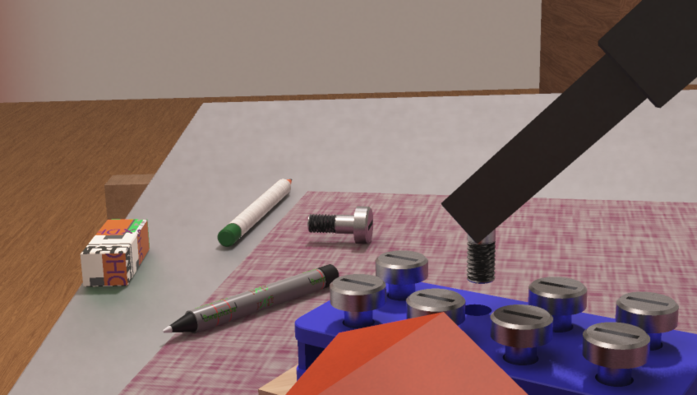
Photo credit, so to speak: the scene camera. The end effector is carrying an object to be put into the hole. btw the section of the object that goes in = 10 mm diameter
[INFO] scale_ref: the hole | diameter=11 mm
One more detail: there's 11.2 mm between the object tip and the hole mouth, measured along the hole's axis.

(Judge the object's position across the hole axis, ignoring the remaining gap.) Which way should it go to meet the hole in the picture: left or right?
Left
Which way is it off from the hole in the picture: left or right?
Right
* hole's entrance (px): [475, 309]
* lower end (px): [480, 279]
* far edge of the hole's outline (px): [475, 304]
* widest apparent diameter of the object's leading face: 28 px
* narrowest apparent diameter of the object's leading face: 9 px
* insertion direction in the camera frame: [0.02, 0.97, 0.26]
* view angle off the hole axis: 69 degrees
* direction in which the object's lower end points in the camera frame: [0.02, 0.97, 0.26]
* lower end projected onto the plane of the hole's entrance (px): [480, 309]
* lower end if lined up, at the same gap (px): [476, 279]
